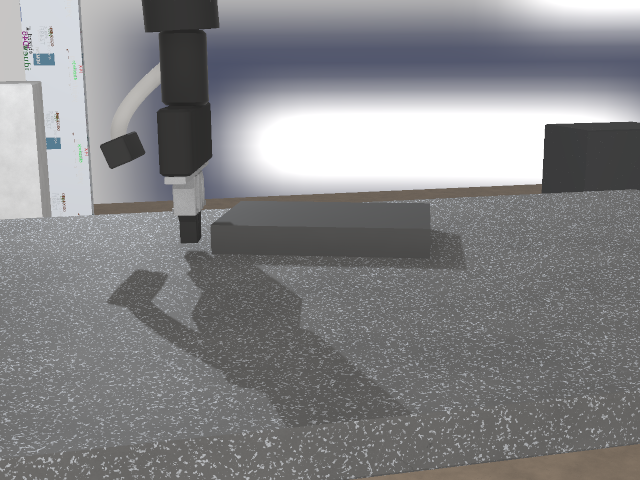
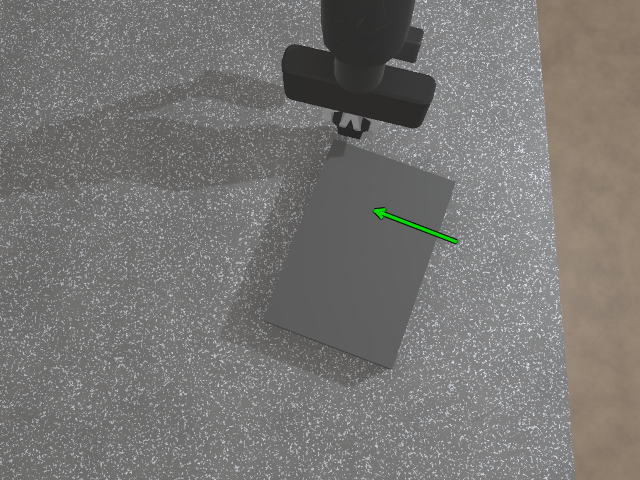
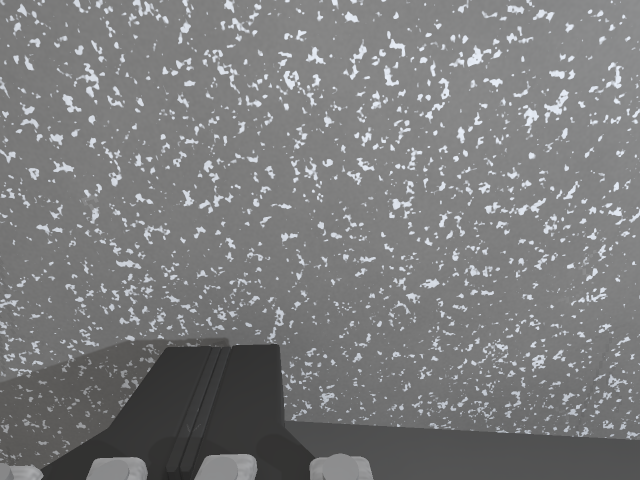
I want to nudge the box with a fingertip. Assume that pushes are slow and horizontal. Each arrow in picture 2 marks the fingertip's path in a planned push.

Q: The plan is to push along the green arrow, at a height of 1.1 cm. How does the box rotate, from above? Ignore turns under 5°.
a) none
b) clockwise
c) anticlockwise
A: c
